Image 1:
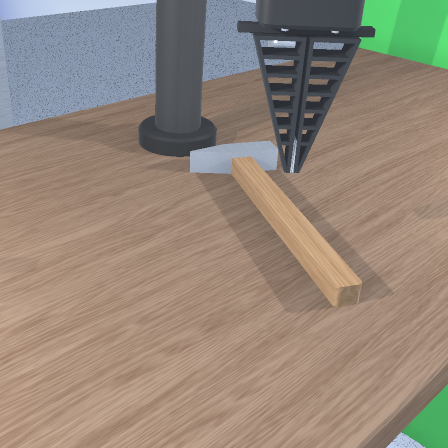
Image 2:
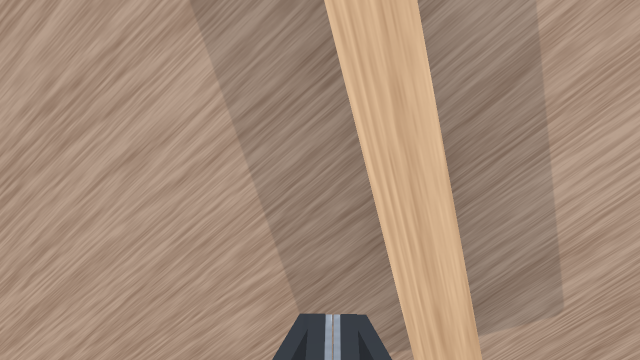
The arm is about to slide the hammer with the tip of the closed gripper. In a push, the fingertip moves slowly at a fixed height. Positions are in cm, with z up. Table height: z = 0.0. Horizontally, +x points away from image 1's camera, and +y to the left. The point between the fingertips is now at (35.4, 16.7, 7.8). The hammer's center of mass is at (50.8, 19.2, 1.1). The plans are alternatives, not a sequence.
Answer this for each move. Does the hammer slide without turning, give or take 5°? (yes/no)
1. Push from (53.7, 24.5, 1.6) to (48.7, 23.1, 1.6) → no
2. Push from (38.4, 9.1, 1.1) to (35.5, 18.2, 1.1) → no
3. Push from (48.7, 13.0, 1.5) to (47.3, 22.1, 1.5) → no
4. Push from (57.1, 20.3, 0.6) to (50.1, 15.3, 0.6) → no
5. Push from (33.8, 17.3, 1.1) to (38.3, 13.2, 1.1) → no
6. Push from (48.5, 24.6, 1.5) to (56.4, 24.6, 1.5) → no
